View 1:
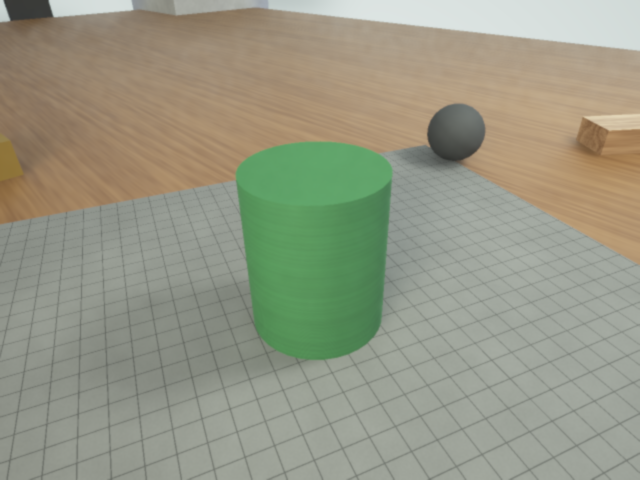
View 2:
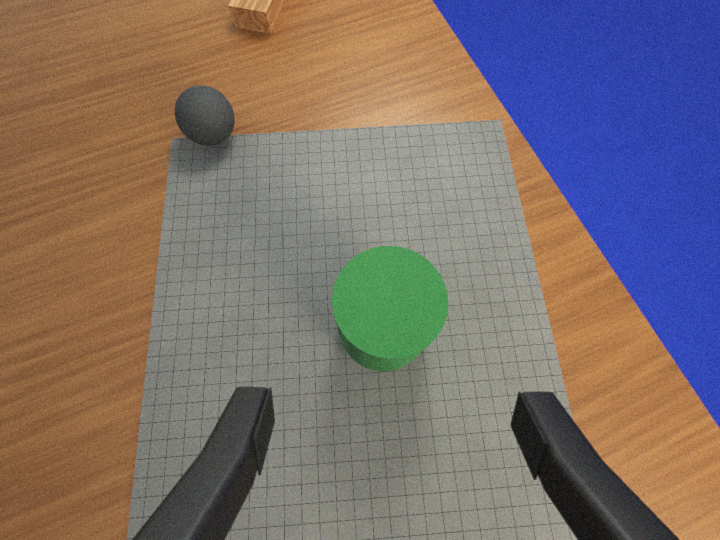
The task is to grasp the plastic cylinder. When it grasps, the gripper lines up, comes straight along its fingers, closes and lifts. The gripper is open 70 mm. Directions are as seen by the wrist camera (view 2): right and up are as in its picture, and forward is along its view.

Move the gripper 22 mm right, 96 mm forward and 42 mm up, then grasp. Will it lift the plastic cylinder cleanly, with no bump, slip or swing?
No.

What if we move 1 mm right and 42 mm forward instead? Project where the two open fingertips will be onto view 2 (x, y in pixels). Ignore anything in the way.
(299, 367) and (473, 370)

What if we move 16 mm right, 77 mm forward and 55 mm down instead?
(340, 462) and (483, 464)

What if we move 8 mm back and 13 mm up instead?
(266, 367) and (526, 371)
